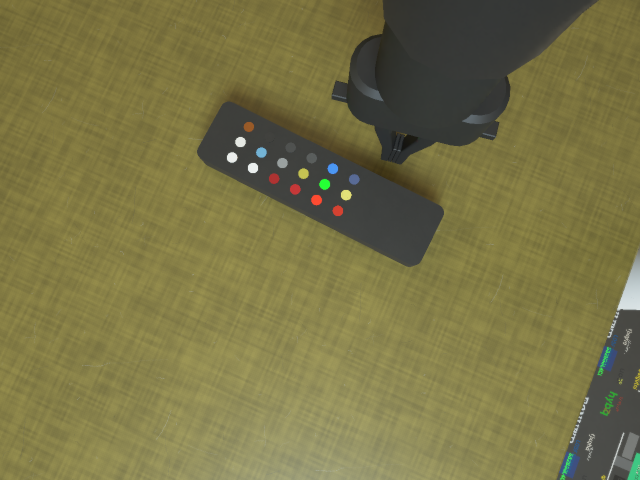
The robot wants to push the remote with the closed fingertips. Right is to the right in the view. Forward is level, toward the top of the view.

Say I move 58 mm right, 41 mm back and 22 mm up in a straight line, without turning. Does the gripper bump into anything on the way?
No
